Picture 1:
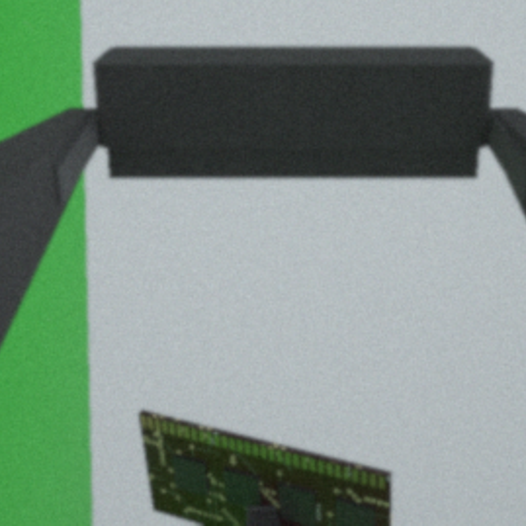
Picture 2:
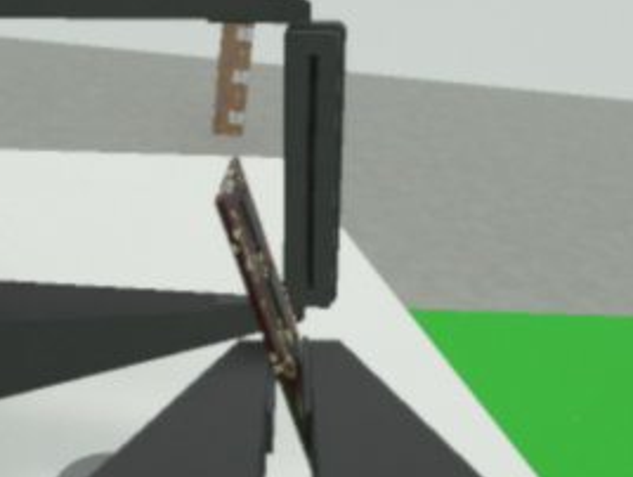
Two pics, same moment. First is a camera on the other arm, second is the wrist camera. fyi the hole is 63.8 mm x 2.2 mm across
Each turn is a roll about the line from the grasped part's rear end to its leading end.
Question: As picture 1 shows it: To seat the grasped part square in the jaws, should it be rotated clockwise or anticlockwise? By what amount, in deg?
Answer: Anticlockwise, 18.3 degrees

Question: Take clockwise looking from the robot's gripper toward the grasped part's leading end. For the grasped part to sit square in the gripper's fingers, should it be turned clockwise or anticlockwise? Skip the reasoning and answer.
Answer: Clockwise

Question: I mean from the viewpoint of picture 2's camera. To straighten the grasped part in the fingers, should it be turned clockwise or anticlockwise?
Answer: Clockwise

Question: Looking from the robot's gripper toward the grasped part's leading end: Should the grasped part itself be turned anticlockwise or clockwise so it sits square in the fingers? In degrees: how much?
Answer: Clockwise, 18.3 degrees
